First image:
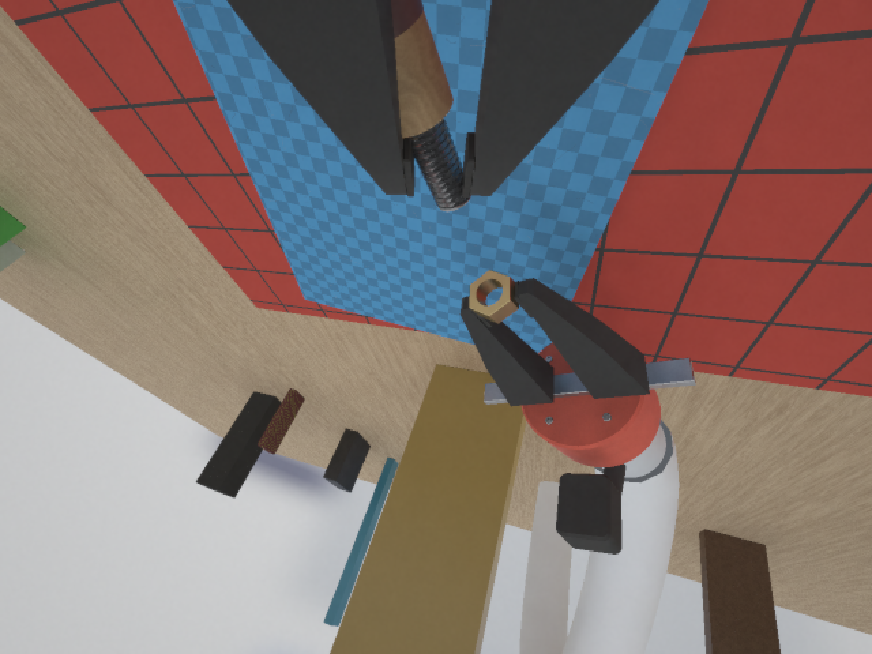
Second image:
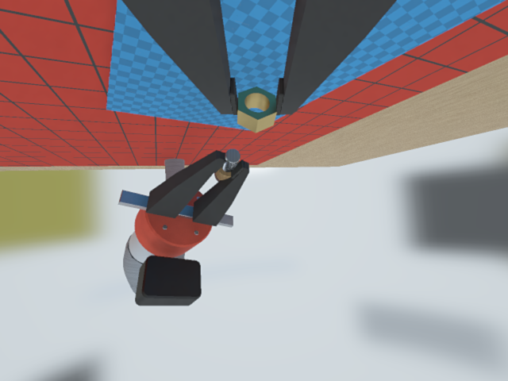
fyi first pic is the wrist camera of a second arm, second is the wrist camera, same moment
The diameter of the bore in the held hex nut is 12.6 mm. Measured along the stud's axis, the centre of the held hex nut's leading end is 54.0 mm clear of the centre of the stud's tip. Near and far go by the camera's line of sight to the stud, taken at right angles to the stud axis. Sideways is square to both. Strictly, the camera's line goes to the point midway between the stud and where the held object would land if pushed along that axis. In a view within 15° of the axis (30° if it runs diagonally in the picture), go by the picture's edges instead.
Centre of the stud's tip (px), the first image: (454, 199)
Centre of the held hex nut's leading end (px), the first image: (489, 292)
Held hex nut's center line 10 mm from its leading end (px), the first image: (498, 300)
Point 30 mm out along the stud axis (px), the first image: (480, 261)
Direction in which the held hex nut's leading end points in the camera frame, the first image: [-0.52, -0.31, -0.80]
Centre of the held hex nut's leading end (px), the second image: (255, 116)
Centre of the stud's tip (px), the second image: (233, 155)
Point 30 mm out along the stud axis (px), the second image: (240, 140)
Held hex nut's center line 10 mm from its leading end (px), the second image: (257, 102)
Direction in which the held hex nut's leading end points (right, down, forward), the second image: [-0.10, 0.40, 0.91]
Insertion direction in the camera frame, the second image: [-0.24, 0.18, 0.95]
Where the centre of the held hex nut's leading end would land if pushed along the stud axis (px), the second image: (237, 151)
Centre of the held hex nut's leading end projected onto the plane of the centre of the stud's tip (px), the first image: (446, 193)

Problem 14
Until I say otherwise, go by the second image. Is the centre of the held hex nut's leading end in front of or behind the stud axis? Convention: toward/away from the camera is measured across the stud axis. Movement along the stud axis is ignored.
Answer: Behind

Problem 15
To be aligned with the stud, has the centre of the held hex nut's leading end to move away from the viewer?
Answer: No

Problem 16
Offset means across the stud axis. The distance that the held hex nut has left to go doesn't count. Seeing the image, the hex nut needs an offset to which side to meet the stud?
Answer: The left

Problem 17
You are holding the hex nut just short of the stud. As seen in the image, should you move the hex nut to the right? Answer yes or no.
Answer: No

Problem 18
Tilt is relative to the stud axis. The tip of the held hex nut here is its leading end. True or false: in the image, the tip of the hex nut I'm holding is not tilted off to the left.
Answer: True

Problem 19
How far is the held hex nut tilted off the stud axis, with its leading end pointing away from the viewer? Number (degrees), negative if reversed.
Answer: -9

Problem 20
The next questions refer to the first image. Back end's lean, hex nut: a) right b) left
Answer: a

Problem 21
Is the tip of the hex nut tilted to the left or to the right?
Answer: The tip is tilted to the left.
